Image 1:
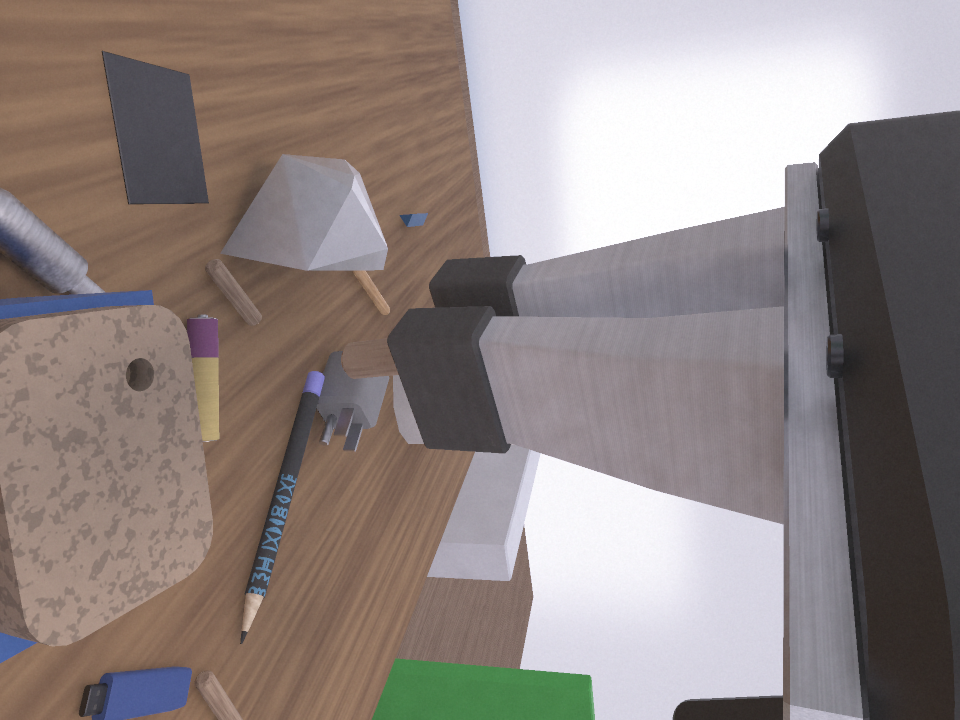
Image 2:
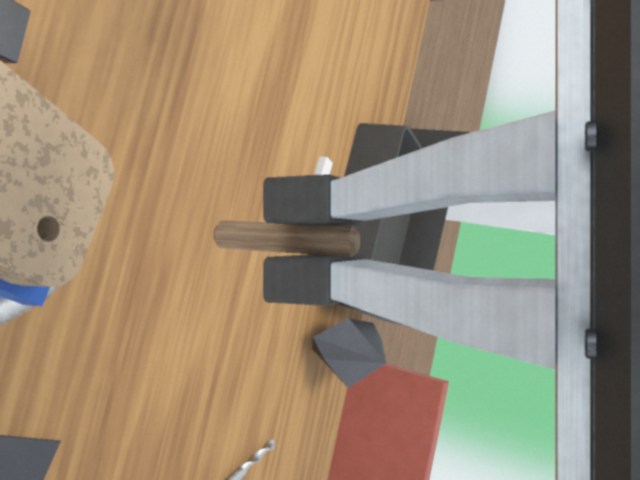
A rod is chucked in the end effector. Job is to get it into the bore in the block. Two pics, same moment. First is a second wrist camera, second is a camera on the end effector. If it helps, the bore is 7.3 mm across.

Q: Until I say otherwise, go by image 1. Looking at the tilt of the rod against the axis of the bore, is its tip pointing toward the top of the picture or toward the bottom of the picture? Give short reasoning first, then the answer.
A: Tip at (348, 361)
10 mm back along its center line: (394, 356)
If it were straight, that would be at (394, 361)
The difference has a component of 5.0 px toward the top of the picture
At about 5.52 px/mm, that's 5.0 / 5.52 = 0.9 mm
Its back end leans asin(0.9 / 10) = 5° that way, so its tip points toward the bottom of the picture
Answer: Down
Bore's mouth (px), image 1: (140, 374)
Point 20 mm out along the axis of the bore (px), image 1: (209, 376)
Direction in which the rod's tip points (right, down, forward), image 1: [-0.91, 0.09, 0.40]
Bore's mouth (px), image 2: (48, 228)
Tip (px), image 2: (218, 234)
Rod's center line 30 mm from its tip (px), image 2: (335, 240)
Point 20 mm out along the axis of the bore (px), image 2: (102, 228)
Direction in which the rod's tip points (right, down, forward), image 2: [-0.94, -0.05, 0.34]
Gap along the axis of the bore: 54.6 mm
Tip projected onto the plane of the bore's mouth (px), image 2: (57, 235)
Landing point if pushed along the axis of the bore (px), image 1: (139, 359)
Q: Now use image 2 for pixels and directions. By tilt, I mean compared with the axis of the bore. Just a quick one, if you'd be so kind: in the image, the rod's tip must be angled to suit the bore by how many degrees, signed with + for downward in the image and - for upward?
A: +3°
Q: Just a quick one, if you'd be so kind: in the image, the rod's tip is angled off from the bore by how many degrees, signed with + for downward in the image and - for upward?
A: -3°
